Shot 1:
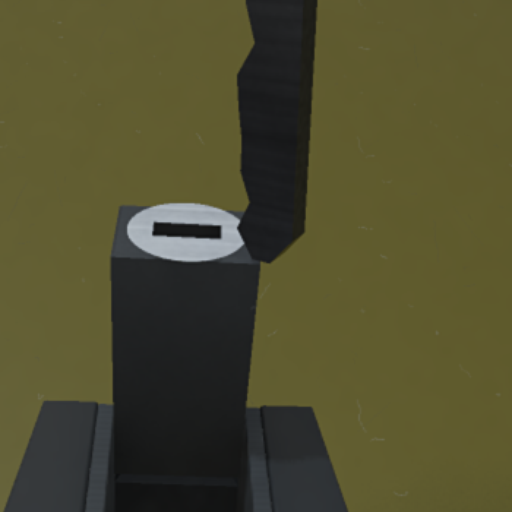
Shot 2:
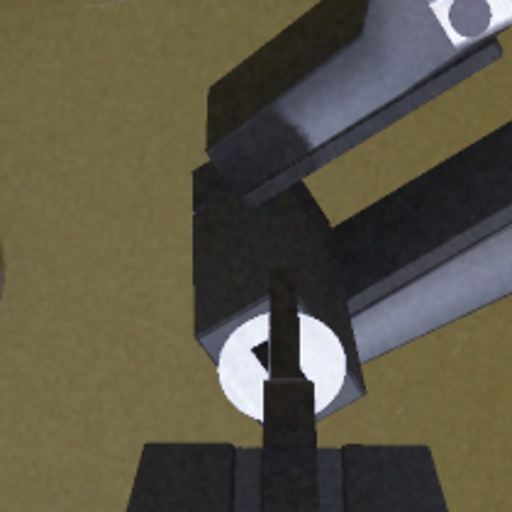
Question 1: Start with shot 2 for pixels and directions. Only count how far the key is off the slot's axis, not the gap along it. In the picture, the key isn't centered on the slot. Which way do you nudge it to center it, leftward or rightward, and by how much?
Leftward, 1.2 mm
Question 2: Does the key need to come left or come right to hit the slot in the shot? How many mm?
Left, 1.2 mm
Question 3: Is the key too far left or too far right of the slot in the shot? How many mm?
Right, 1.2 mm
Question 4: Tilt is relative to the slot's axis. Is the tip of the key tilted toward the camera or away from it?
toward
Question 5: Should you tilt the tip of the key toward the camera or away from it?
away
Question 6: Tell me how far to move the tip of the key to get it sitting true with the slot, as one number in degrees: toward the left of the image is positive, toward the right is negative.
4°
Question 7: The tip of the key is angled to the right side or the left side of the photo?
It is angled to the right side.
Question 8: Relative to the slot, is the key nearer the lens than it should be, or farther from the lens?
Nearer
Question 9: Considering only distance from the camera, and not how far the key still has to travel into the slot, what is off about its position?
It is too close to the camera
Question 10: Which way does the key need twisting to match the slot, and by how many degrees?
Counterclockwise, 33°
